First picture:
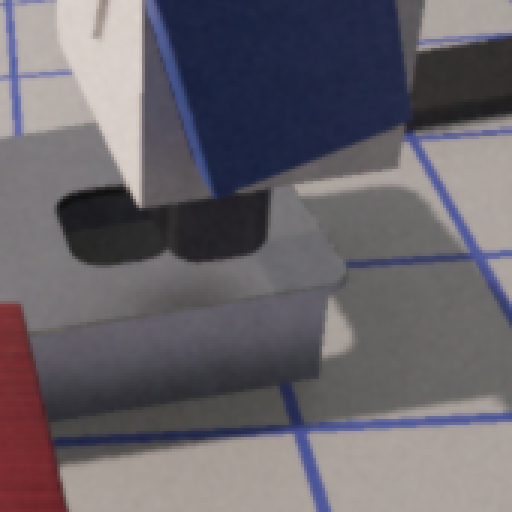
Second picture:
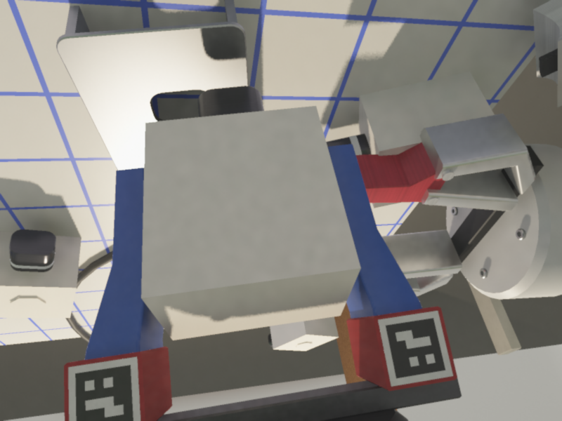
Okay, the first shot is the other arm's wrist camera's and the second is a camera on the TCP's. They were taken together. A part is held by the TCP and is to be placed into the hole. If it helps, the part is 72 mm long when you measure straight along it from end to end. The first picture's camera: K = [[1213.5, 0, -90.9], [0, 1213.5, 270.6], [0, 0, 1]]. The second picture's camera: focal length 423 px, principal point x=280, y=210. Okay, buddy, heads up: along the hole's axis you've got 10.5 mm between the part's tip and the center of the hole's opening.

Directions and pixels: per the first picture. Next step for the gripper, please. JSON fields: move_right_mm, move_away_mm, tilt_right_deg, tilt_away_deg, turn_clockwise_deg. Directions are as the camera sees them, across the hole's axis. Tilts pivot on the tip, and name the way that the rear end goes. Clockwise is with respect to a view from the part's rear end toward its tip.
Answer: {"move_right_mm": -14.4, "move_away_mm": 13.8, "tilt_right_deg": 0, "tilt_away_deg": 0, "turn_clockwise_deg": 0}
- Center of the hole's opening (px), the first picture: x=111, y=223
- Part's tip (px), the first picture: x=203, y=220
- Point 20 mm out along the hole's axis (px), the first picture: x=109, y=120
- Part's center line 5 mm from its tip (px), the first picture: x=205, y=193
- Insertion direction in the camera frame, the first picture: [0.11, 0.79, 0.61]
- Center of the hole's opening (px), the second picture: x=183, y=108
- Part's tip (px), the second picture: x=230, y=103
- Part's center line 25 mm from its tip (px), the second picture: x=237, y=161
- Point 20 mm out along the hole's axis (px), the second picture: x=185, y=150
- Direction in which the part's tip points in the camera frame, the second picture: [-0.15, -0.84, 0.52]
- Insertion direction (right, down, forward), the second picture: [-0.15, -0.84, 0.51]
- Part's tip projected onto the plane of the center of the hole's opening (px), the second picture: x=227, y=82
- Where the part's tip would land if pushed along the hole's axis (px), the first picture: x=201, y=275
